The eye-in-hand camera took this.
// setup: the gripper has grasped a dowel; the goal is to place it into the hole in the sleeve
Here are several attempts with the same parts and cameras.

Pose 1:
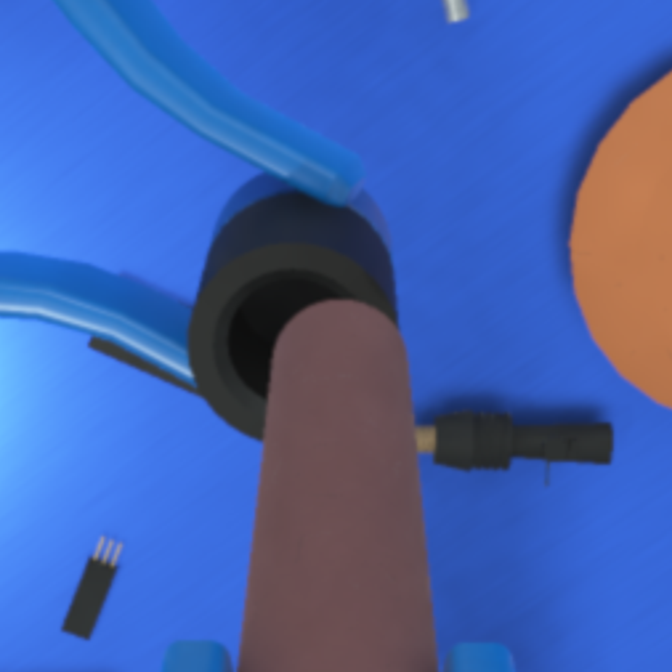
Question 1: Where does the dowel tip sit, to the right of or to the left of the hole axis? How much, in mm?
5 mm right
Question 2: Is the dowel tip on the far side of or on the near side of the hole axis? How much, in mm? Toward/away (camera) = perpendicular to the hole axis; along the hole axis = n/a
4 mm to the near side
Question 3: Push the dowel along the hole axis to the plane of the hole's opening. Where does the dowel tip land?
[341, 318]
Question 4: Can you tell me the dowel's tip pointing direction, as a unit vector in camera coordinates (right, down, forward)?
[0.00, -0.43, 0.90]

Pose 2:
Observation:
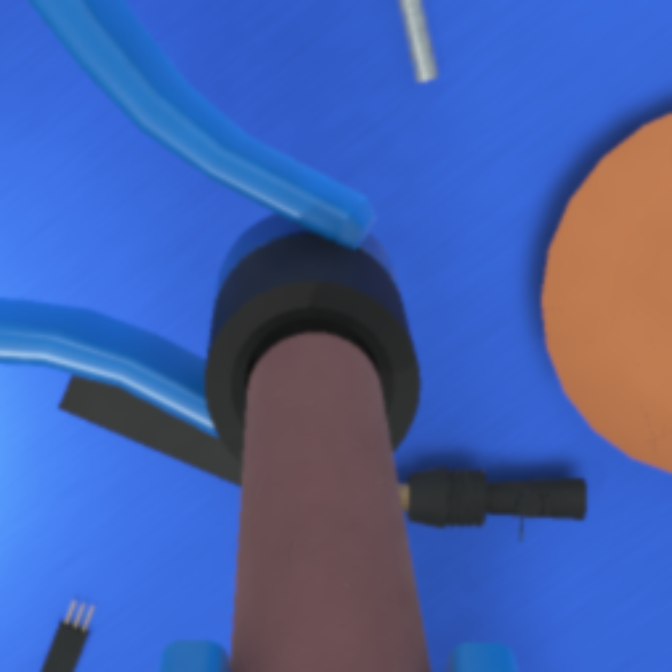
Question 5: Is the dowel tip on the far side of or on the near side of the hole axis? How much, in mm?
2 mm to the near side
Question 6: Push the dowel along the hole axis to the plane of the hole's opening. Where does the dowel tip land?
[312, 365]
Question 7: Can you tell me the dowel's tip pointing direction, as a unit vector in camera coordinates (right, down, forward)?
[-0.03, -0.38, 0.92]

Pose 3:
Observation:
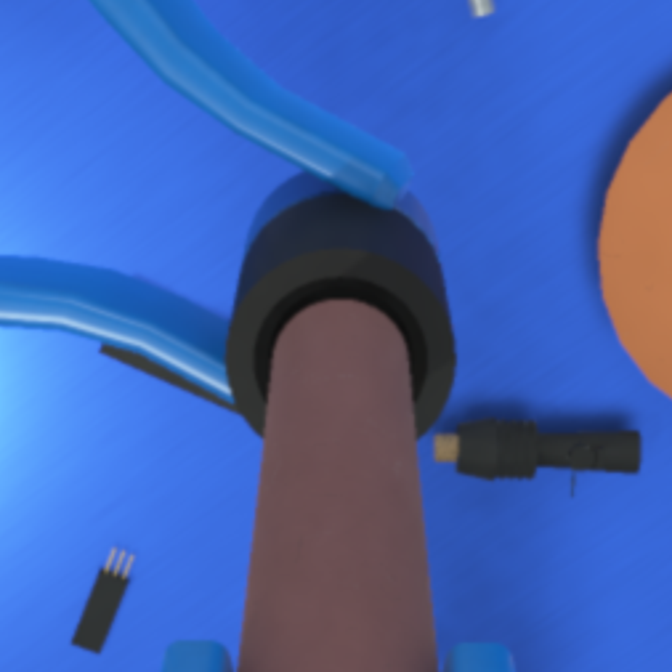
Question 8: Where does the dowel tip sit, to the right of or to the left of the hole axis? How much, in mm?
0 mm
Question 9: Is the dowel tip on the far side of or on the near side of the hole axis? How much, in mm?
0 mm
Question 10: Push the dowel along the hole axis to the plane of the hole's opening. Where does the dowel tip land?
[340, 361]
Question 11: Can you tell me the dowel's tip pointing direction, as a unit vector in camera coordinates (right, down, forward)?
[0.00, -0.43, 0.90]

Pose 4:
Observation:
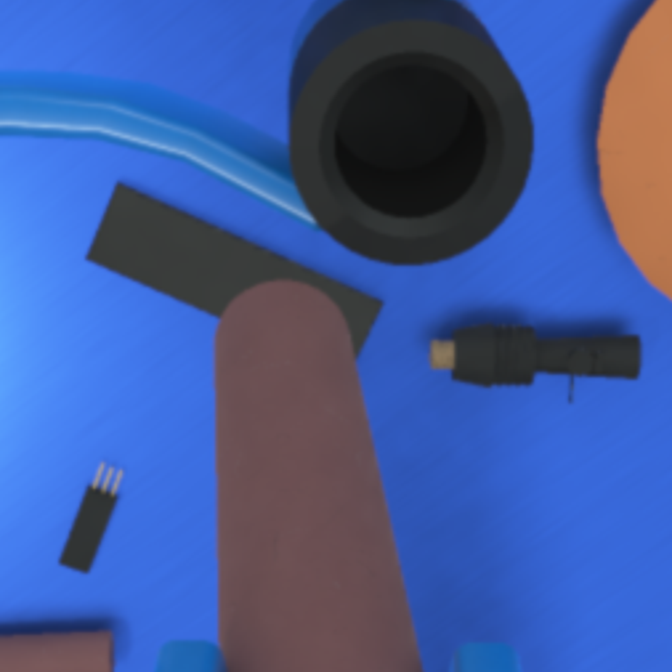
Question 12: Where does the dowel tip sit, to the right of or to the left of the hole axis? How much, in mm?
14 mm left
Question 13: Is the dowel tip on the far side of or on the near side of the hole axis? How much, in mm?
18 mm to the far side
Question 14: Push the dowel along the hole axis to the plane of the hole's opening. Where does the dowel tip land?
[282, 344]
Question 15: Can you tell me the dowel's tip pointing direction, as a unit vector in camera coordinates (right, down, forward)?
[-0.07, -0.46, 0.89]

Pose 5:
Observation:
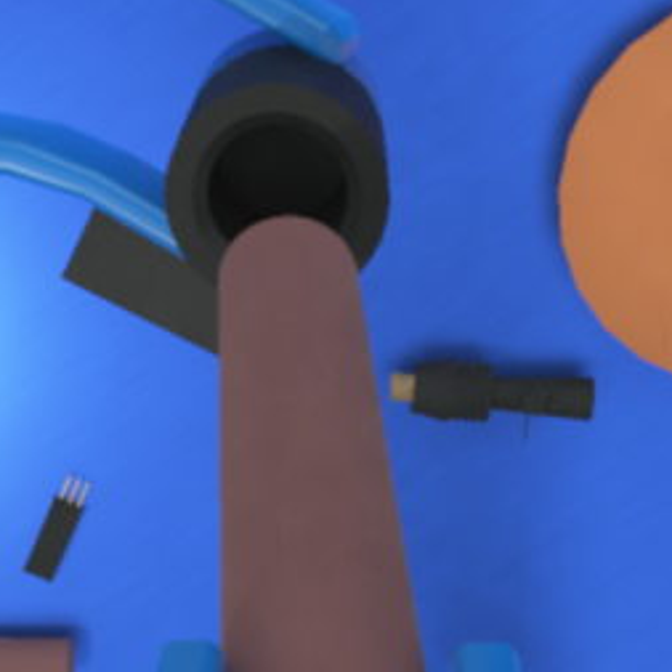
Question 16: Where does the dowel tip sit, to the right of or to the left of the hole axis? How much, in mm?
1 mm right
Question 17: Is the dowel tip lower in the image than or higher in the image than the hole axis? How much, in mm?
5 mm lower
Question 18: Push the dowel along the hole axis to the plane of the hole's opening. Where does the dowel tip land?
[292, 246]
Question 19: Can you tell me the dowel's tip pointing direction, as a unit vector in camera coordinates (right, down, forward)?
[-0.06, -0.54, 0.84]
